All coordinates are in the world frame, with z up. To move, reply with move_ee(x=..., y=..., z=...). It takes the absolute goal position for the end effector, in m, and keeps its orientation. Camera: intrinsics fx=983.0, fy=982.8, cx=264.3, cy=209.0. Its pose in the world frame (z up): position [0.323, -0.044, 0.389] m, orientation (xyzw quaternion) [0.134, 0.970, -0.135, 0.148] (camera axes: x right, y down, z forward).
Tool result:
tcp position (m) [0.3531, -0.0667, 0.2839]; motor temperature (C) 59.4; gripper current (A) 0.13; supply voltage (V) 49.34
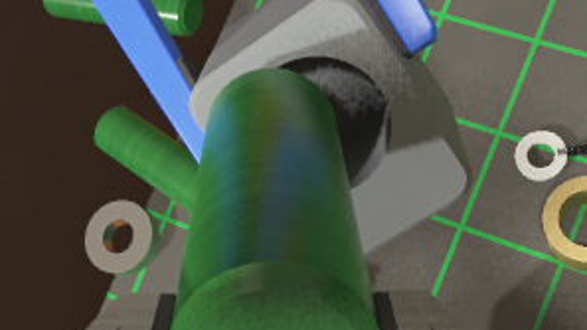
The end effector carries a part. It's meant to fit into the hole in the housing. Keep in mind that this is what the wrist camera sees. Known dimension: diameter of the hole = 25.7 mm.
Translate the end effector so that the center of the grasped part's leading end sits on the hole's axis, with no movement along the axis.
move_ee(x=0.3461, y=-0.0641, z=0.2815)

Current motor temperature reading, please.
59.4 C
